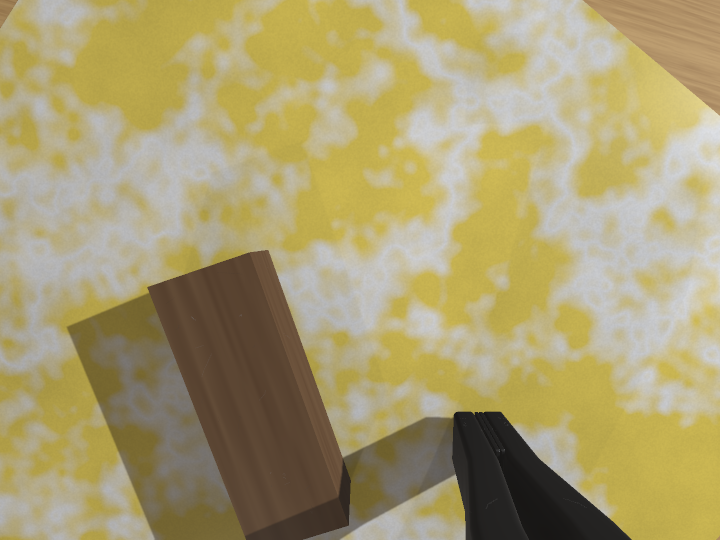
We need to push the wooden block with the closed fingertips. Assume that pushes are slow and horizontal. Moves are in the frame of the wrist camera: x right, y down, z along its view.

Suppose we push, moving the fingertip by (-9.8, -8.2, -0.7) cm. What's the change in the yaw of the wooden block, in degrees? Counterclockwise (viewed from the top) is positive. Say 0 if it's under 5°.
18
